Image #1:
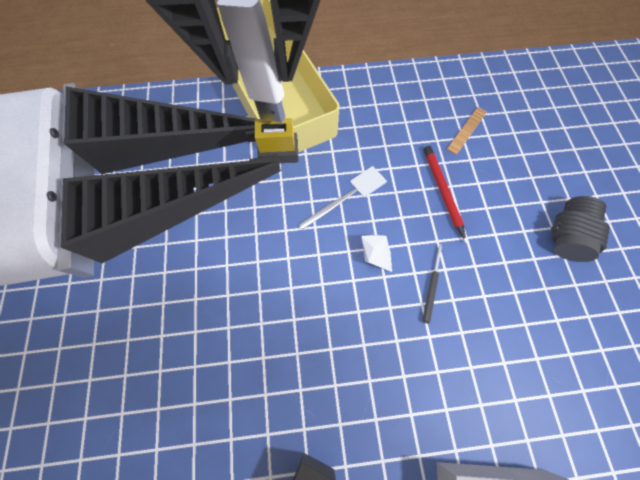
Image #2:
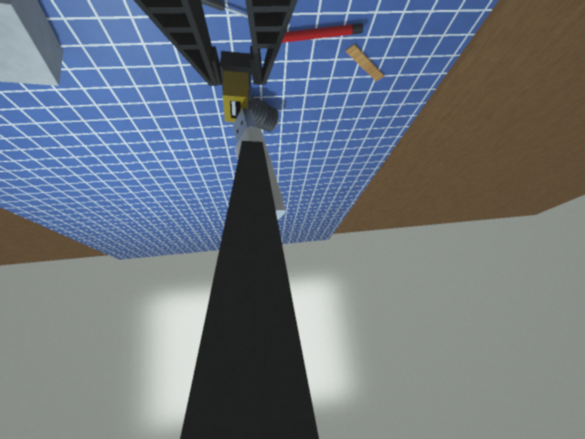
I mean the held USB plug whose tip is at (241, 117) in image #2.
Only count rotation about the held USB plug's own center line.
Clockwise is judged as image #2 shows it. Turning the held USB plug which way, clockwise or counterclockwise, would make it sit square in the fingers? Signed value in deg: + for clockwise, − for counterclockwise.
-24
